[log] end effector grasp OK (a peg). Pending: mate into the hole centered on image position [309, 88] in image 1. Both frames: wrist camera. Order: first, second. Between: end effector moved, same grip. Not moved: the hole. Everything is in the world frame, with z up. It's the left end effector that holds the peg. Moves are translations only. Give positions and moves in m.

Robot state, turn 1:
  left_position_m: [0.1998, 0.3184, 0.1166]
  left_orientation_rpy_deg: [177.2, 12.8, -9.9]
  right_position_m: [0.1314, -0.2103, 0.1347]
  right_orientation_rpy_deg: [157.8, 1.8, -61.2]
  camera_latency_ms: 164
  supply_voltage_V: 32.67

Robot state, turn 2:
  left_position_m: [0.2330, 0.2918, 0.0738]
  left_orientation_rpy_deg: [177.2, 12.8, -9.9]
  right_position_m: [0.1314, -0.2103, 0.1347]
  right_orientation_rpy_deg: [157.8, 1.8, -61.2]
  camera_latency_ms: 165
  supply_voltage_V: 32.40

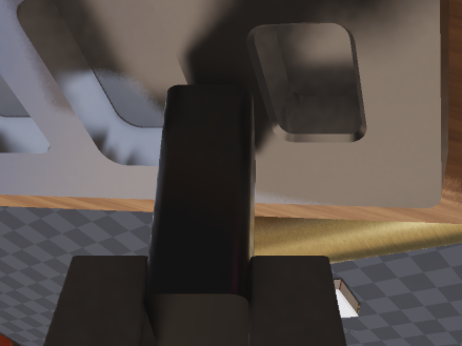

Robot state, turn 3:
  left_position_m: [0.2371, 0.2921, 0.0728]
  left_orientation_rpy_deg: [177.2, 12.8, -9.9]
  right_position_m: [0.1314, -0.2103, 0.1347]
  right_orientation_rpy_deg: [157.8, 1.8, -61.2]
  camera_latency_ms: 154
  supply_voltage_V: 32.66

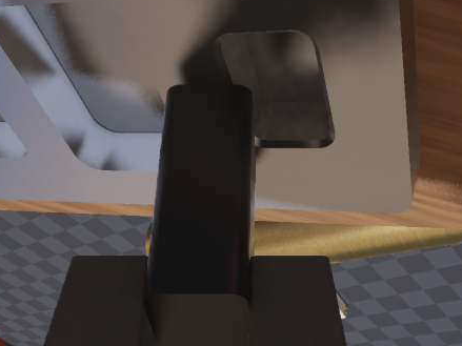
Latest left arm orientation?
[177.2, 12.8, -9.9]
